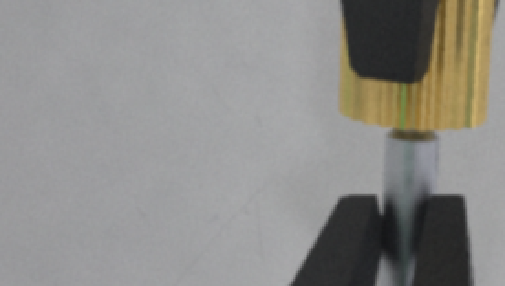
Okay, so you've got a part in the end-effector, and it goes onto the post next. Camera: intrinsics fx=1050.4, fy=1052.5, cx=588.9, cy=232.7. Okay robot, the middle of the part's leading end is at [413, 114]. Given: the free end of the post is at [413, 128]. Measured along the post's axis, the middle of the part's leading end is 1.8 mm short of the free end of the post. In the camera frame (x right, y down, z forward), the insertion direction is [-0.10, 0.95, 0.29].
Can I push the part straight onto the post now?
Yes. It's lined up and straight, so push it straight on.
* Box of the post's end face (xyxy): [393, 124, 432, 132]
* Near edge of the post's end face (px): [413, 132]
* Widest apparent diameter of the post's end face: 39 px
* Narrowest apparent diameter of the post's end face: 8 px
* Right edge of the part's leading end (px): [480, 119]
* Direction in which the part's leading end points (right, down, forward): [-0.10, 0.95, 0.29]
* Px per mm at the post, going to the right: 7.7
